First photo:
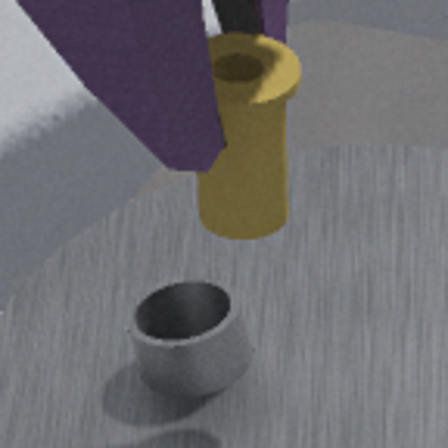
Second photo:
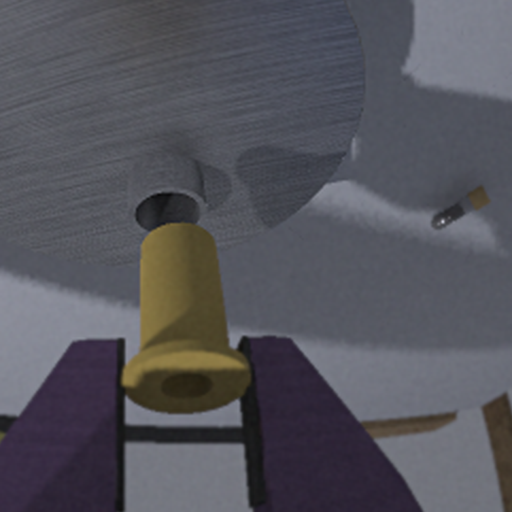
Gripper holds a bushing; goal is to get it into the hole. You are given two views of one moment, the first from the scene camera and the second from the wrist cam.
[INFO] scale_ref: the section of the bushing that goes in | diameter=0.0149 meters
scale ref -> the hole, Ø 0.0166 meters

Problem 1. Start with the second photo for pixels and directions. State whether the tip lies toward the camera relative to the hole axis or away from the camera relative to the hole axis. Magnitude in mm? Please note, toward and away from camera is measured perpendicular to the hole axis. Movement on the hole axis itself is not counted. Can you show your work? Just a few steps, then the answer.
The second photo: tip at (178, 250), hole at (168, 214)
The first photo: tip at (243, 213), hole at (182, 310)
Let g be the gap along the axis, d the offset away from the second photo's camera, and s the offset to the right in the second photo
s ≈ 1.7 mm
In the second photo it looks 7.3 mm out along the axis: 0.77 g + 0.64 d - 0.01 s = 7.3
In the first photo it looks 13.9 mm across the axis (right is positive): -0.92 d - 0.39 s = 13.9
Solving: g = 22.7 mm, d = -15.8 mm
=> 15.8 mm toward
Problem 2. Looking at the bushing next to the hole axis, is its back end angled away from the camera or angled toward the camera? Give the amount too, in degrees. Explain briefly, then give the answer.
If it were straight, the bushing would be seen about 54° from end-on
It's seen about 45° from end-on
Its back end leans 54 - 45 = 9° toward the camera, so its tip points away from the camera
=> 9° toward
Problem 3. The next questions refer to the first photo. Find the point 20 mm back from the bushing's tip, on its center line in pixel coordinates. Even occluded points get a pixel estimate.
(240, 118)
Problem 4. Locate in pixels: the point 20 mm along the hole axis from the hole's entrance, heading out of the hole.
(158, 219)
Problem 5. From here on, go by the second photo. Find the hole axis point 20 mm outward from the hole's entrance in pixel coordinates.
(172, 282)
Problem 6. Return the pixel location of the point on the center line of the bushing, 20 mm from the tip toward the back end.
(183, 334)
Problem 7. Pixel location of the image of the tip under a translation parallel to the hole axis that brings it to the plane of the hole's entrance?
(172, 169)
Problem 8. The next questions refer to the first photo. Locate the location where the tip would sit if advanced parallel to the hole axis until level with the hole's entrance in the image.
(269, 317)
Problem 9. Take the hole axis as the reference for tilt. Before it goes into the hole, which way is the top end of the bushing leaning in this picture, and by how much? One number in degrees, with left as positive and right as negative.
-9°
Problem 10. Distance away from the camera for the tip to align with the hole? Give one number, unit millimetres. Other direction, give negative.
7.7
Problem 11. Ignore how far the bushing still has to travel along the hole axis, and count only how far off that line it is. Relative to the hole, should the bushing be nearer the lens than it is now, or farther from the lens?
Farther
